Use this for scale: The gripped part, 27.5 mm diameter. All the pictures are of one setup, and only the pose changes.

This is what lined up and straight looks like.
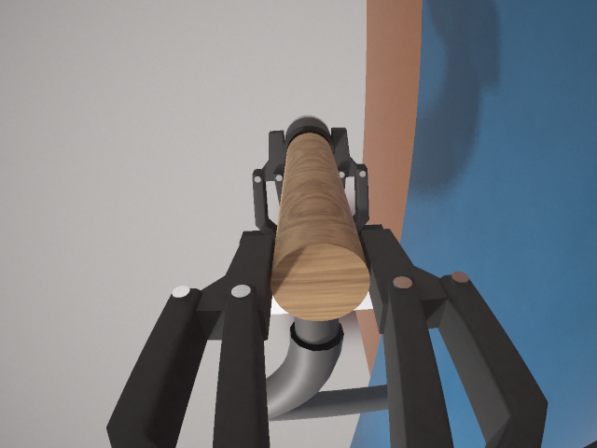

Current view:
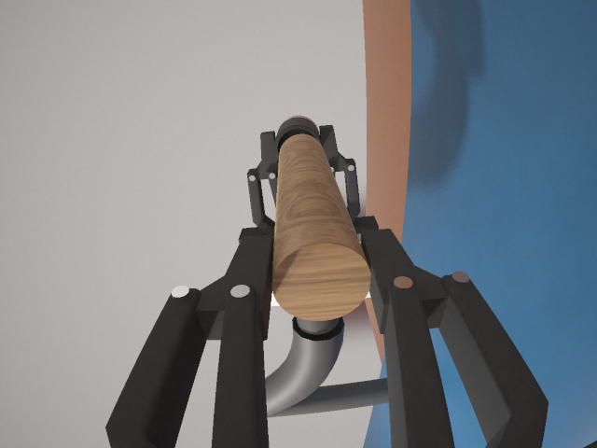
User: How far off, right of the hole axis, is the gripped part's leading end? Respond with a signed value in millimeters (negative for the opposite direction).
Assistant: 2

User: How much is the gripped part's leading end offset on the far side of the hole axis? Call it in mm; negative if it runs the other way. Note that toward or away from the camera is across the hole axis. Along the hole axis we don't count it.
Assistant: -2
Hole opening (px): (298, 148)

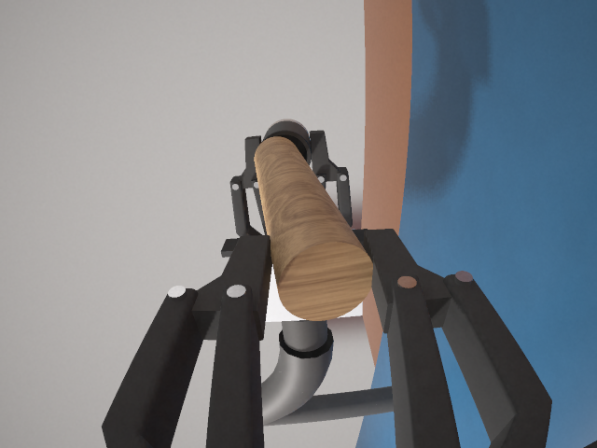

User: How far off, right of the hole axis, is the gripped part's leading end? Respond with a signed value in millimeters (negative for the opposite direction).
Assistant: -5

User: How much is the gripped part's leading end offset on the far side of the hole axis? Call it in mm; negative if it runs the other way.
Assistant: 1
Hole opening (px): (284, 156)

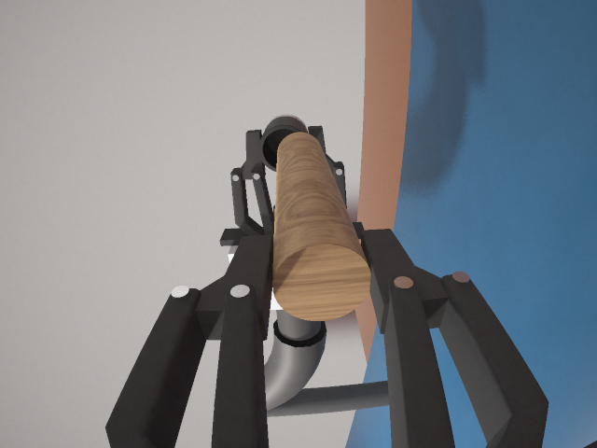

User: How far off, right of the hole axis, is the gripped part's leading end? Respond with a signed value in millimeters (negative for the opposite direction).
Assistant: 10

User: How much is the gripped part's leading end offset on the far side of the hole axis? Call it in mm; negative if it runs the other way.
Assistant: -2
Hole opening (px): (283, 149)

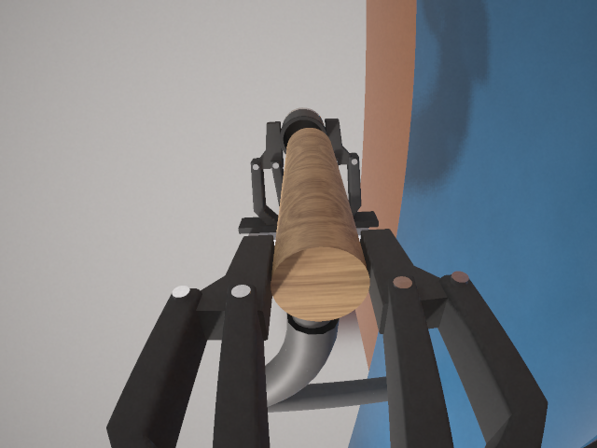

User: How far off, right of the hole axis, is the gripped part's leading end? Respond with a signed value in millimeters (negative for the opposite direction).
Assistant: 3

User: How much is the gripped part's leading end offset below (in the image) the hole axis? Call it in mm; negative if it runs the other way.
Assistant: 0
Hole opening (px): (303, 139)

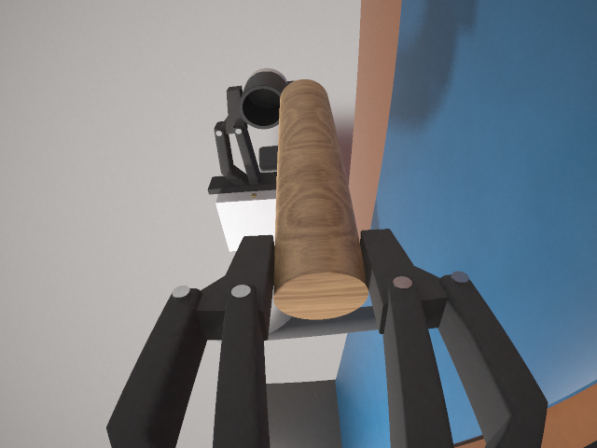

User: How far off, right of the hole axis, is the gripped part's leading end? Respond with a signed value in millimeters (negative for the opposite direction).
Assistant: 25

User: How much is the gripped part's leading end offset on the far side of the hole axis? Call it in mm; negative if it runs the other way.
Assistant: -19
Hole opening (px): (262, 107)

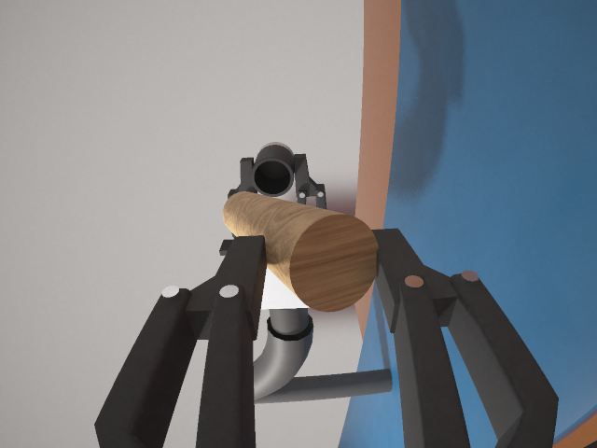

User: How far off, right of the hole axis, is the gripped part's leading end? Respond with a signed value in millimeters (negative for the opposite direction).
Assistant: -13

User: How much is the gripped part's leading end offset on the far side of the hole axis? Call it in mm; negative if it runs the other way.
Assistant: 5
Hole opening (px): (272, 177)

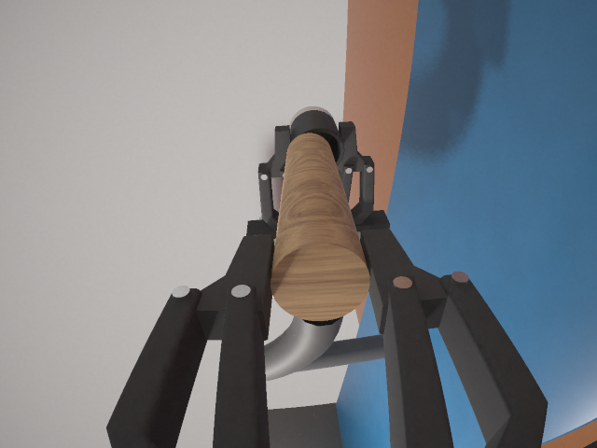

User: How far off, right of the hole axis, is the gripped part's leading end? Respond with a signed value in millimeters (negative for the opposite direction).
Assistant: -6

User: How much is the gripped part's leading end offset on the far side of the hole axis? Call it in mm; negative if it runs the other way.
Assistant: -1
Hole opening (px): (318, 152)
